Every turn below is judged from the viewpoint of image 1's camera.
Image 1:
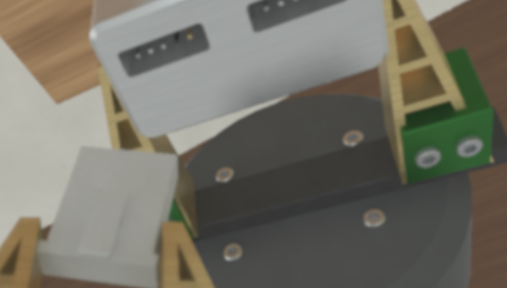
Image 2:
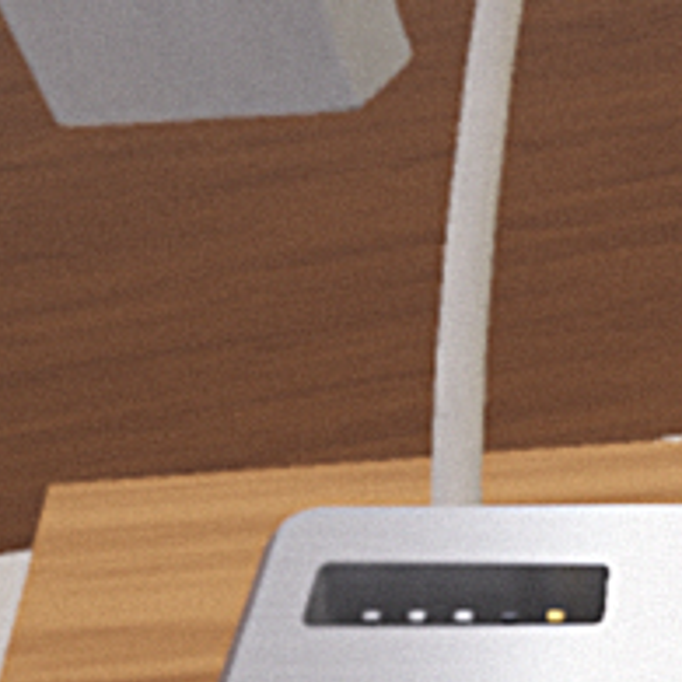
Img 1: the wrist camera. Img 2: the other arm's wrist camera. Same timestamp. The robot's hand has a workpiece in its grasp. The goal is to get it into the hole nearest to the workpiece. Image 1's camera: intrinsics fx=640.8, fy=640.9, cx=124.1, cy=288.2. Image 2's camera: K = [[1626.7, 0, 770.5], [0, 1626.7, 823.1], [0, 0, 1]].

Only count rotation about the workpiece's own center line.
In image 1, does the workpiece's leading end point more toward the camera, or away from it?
Away
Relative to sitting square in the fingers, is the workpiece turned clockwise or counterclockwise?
Counterclockwise
